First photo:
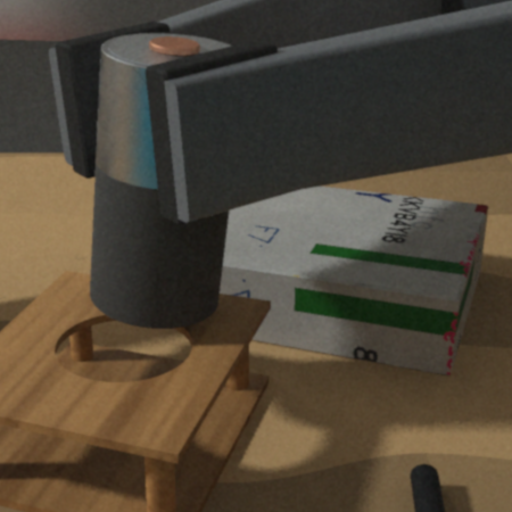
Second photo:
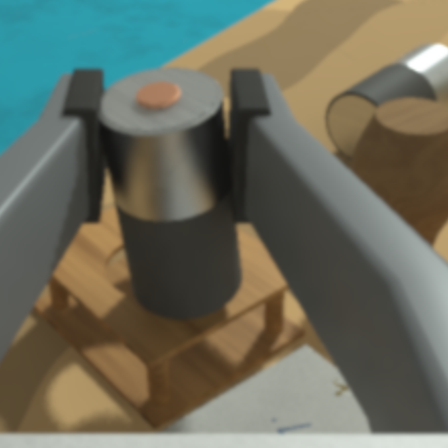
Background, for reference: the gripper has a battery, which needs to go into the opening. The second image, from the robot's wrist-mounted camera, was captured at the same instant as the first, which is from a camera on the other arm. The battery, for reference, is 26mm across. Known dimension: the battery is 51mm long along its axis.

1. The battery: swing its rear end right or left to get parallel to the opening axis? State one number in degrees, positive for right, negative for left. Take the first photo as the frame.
-6

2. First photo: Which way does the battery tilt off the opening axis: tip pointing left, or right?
left

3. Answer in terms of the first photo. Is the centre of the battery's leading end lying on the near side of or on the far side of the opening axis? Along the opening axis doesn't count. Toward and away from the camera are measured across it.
far side

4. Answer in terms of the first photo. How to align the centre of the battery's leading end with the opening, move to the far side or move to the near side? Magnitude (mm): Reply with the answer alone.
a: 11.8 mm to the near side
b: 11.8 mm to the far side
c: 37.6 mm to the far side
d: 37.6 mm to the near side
a
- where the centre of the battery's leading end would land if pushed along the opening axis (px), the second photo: [187, 293]
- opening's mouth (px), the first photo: [123, 345]
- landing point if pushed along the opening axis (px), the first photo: [154, 314]
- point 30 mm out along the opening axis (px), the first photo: [115, 199]
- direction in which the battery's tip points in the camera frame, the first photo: [-0.06, 0.89, 0.46]

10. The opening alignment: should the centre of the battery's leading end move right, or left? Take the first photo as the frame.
left

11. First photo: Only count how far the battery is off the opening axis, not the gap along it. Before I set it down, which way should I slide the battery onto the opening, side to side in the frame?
Left
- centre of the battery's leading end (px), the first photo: [154, 296]
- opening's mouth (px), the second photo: [157, 265]

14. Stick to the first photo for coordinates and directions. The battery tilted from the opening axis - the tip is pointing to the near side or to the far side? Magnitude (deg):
far side, 2°
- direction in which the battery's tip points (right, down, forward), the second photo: [0.13, 0.83, 0.55]
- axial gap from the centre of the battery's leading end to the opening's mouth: 4.0 mm
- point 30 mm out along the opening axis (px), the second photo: [150, 161]
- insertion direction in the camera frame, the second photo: [0.05, 0.87, 0.48]
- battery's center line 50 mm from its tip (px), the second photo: [158, 98]
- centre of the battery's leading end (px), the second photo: [187, 280]
